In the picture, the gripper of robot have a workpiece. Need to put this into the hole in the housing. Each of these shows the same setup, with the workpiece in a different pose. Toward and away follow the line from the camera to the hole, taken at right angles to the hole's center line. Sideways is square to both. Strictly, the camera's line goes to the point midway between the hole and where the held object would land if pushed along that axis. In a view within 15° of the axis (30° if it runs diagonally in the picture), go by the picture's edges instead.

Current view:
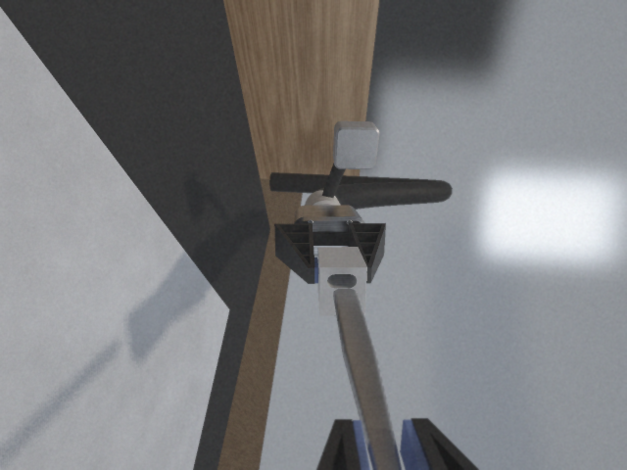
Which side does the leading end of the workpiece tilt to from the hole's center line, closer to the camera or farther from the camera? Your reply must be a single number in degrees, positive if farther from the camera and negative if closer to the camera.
0
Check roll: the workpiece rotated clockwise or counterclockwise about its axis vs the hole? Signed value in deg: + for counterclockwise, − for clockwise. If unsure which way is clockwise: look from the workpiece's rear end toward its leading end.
0
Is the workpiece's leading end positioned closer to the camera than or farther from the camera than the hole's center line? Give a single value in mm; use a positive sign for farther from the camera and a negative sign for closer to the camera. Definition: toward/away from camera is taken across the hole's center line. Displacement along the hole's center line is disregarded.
0.0
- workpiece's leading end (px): (344, 290)
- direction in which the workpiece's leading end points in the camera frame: [-0.02, -0.28, 0.96]

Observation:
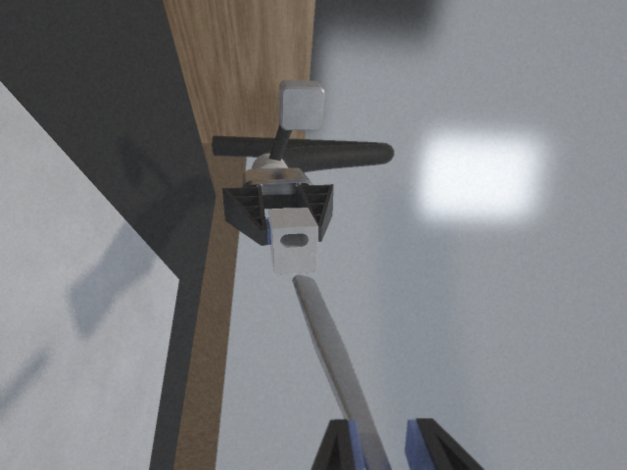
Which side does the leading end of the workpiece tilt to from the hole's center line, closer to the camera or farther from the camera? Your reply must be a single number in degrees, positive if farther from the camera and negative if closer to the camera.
0
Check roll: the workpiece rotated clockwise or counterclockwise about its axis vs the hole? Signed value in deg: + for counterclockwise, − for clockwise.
-19
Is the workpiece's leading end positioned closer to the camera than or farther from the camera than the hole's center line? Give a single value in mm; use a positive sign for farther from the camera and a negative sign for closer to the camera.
8.8
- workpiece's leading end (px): (302, 277)
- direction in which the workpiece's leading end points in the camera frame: [-0.22, -0.36, 0.91]

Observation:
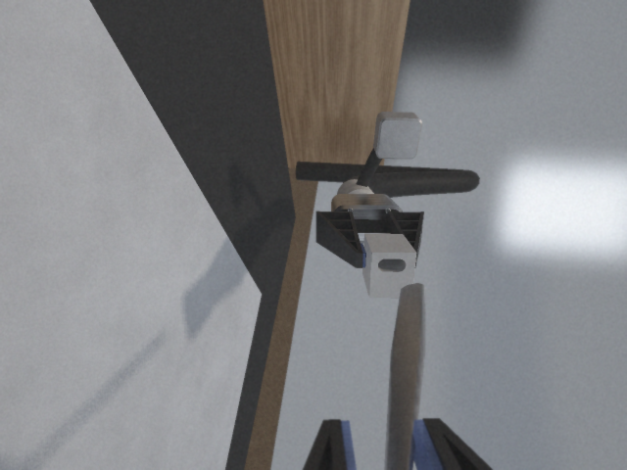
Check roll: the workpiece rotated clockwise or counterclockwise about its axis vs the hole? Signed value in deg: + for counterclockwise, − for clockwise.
22
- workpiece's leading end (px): (413, 286)
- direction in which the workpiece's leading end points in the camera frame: [0.31, -0.31, 0.90]

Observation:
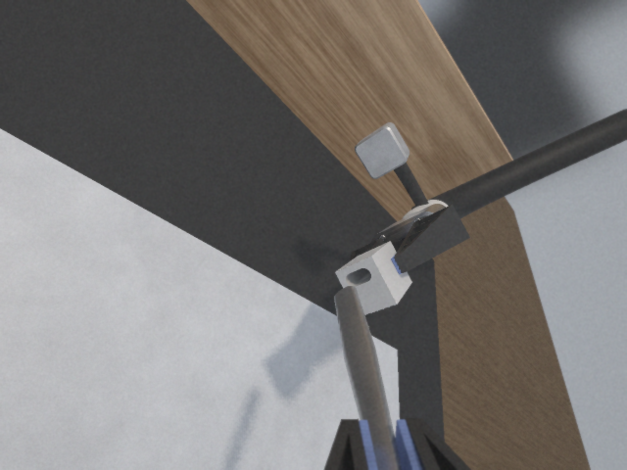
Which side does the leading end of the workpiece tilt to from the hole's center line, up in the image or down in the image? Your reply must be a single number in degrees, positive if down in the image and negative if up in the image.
-2
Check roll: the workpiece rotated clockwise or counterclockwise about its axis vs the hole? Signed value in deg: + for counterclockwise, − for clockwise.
-1
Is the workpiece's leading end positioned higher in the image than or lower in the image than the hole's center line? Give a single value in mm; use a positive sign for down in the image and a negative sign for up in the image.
0.6
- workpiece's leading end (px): (344, 290)
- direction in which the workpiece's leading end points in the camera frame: [-0.02, -0.28, 0.96]

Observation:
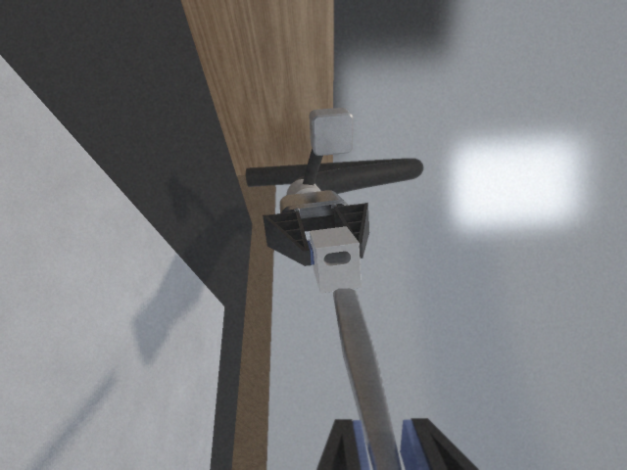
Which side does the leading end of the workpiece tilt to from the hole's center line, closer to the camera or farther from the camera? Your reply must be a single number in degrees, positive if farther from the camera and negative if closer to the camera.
3
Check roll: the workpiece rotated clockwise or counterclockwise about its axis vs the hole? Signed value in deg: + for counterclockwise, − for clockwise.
-6
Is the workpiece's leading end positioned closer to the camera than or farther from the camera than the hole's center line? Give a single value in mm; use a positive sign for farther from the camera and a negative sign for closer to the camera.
5.6
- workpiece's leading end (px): (344, 290)
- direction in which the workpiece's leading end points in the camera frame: [-0.02, -0.28, 0.96]

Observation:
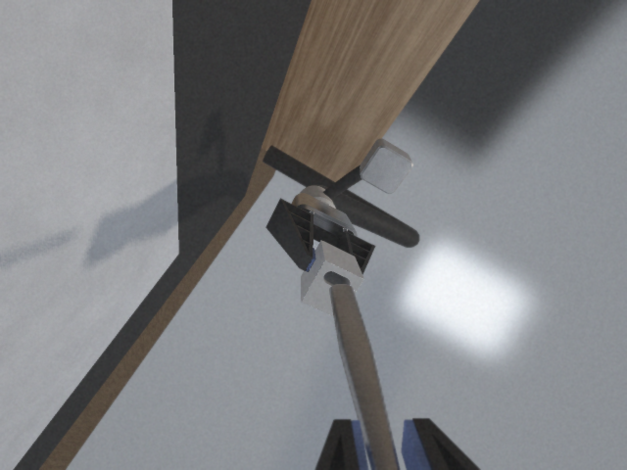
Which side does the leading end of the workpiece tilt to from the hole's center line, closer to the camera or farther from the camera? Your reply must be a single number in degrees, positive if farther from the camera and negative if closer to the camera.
0
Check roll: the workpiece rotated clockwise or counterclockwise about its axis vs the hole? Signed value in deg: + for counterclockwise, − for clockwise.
28
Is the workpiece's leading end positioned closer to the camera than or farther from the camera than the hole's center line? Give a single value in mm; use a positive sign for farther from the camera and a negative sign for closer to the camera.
-5.8
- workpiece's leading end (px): (340, 286)
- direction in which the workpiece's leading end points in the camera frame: [-0.03, -0.30, 0.95]

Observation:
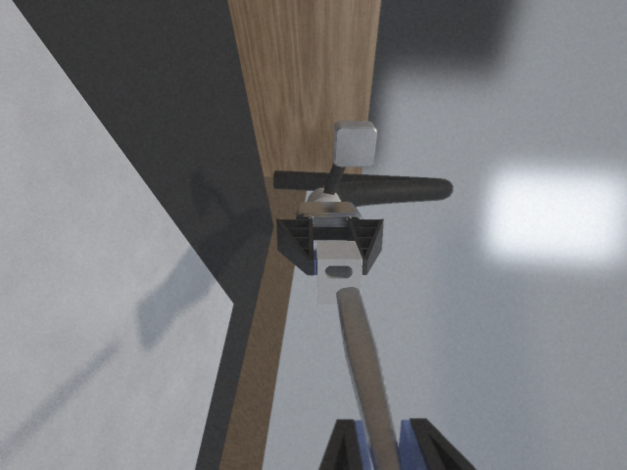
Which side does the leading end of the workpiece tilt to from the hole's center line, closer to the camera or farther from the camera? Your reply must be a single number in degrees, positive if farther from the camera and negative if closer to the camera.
0
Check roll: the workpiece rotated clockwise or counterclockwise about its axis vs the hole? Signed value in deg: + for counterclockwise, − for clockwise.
10
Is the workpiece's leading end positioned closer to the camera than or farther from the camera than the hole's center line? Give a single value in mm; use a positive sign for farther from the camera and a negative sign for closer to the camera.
0.6
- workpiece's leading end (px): (347, 289)
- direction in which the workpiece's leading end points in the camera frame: [0.00, -0.28, 0.96]

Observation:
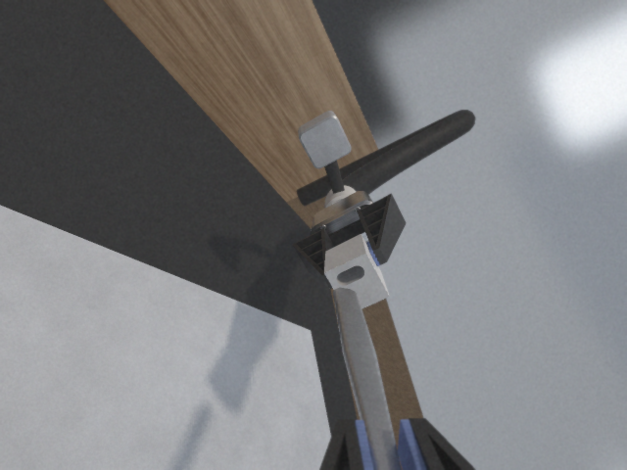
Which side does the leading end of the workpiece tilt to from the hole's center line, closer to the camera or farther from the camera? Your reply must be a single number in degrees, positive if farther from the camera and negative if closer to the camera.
0
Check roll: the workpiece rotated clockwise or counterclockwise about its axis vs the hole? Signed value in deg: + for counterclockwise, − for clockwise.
-39
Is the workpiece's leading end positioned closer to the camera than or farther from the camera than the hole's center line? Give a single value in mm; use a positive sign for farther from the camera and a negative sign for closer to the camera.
2.1
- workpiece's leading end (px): (344, 290)
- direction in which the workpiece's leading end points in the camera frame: [-0.02, -0.28, 0.96]
